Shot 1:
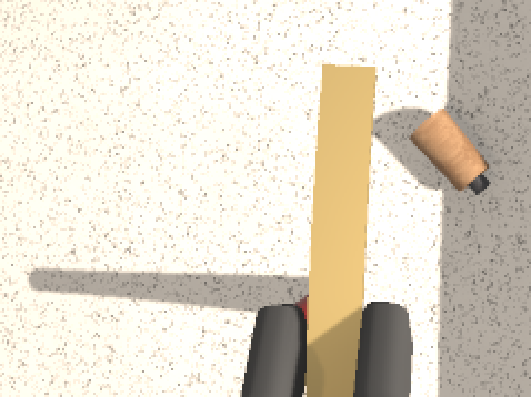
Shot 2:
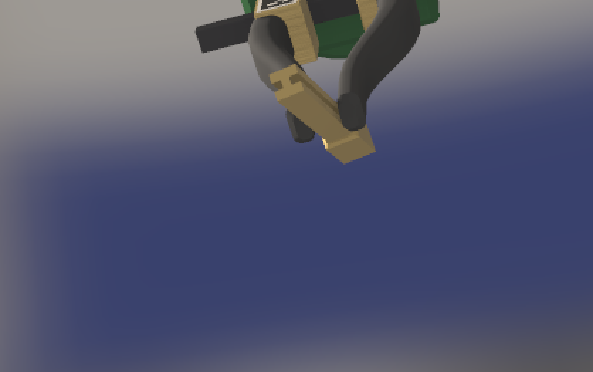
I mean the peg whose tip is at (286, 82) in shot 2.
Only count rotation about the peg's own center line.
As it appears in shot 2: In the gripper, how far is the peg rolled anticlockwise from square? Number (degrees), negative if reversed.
8
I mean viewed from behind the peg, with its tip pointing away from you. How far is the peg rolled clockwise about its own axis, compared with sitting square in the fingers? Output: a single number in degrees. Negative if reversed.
8
